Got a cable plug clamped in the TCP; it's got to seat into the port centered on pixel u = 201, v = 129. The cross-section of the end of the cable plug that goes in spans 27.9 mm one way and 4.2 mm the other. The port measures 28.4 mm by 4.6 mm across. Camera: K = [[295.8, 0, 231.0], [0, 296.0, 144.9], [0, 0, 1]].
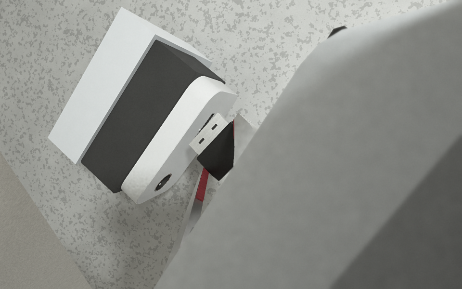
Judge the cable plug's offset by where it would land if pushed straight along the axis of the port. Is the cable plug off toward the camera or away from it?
toward
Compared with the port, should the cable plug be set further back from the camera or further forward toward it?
Further back
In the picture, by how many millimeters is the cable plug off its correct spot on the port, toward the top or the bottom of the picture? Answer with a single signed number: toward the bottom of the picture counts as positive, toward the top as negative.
-1.4 mm
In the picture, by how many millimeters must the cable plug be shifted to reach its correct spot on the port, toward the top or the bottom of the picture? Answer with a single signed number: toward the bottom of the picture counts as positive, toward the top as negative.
+1.4 mm
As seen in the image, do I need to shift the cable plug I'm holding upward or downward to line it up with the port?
downward
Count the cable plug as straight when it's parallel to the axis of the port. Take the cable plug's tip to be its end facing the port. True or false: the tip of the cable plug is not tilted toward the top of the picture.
False
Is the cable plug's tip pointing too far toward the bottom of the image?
No
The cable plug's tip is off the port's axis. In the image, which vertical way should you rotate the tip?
Down
